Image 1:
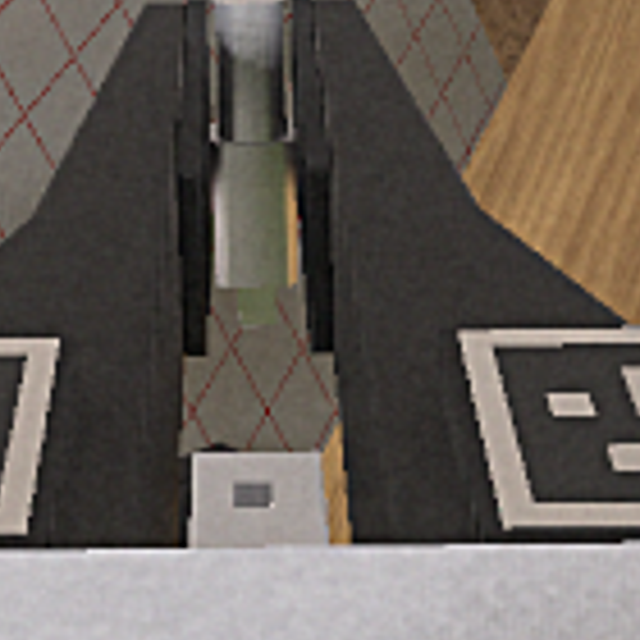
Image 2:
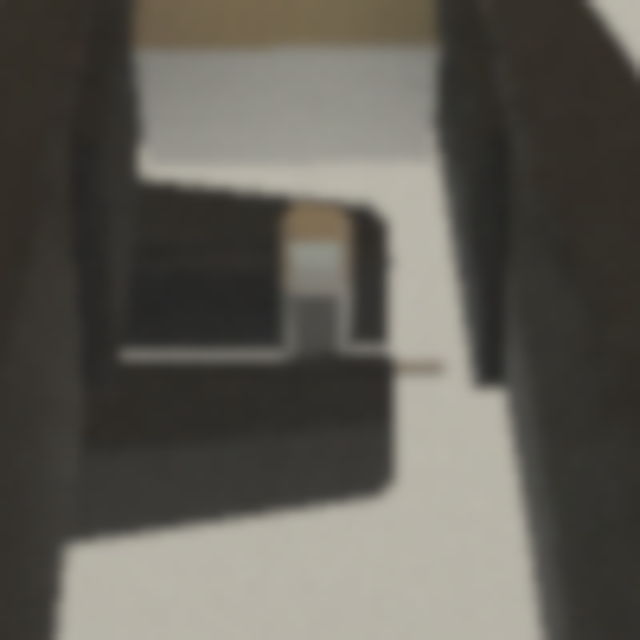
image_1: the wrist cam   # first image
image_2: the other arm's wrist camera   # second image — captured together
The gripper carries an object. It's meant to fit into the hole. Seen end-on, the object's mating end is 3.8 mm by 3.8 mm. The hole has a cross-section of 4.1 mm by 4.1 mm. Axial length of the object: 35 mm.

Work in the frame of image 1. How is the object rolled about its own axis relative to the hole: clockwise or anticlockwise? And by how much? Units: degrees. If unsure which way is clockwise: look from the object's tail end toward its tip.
Unclear from this view: probably between 10 degrees clockwise and 20 degrees anticlockwise. A closer look or another angle would help.

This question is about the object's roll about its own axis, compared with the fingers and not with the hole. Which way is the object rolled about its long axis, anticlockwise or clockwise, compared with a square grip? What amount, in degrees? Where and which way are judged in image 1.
Unclear from this view: somewhere between 8 degrees clockwise and 22 degrees anticlockwise. I'd look again from closer, or from another side.

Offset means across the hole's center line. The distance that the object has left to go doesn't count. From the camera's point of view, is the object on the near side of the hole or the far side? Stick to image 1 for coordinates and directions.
The near side.

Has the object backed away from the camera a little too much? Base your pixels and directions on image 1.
No

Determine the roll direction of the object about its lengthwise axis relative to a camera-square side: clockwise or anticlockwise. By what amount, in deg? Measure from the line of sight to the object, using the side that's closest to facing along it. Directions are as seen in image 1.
Hard to tell from this view: somewhere between 31 degrees clockwise and 14 degrees anticlockwise. I'd look again from closer, or from another side.
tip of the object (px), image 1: [257, 315]
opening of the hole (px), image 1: [253, 494]
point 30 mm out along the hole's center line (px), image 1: [246, 242]
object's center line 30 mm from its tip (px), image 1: [249, 42]
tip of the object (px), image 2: [315, 222]
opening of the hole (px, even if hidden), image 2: [325, 90]
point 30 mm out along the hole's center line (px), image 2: [326, 278]
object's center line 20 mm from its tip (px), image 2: [317, 332]
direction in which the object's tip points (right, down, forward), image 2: [-0.03, -0.65, -0.76]
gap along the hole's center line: 2.21 cm
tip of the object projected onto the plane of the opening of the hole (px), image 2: [314, 79]
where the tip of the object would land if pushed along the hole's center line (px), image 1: [262, 499]

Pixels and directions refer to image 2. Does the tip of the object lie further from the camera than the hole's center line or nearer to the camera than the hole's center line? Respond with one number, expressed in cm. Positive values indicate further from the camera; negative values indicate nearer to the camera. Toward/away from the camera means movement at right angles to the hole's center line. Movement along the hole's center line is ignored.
+0.09
